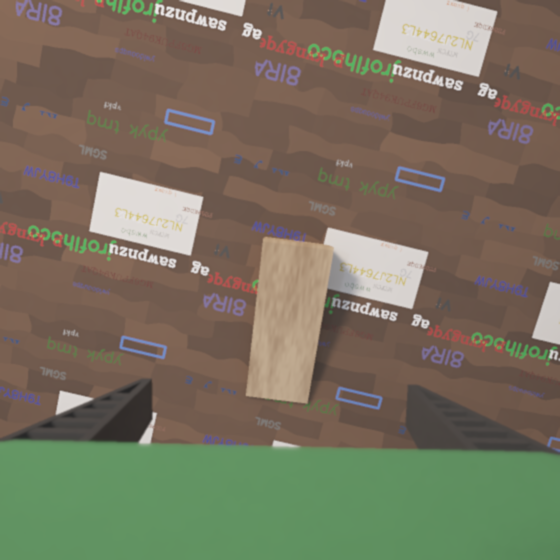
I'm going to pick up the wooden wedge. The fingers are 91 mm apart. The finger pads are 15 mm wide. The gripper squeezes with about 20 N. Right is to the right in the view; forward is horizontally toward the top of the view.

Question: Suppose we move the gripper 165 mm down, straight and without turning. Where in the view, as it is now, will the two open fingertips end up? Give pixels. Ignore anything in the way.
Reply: (220, 309) and (342, 312)

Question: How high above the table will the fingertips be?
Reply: -14 mm

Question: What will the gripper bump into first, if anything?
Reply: The table

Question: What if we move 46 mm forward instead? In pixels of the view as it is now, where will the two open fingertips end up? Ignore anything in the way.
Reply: (147, 271) and (411, 277)

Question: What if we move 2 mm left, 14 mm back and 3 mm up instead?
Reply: (145, 441) and (402, 447)

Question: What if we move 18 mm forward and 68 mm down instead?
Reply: (191, 311) and (370, 315)

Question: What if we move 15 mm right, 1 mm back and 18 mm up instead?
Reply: (182, 425) and (470, 431)

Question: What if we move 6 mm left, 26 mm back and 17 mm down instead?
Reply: (153, 444) and (377, 449)

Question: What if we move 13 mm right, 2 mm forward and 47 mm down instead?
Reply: (210, 354) and (404, 358)

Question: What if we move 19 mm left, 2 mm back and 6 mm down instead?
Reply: (106, 397) and (350, 402)

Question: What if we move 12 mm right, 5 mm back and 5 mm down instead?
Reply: (187, 407) and (433, 413)
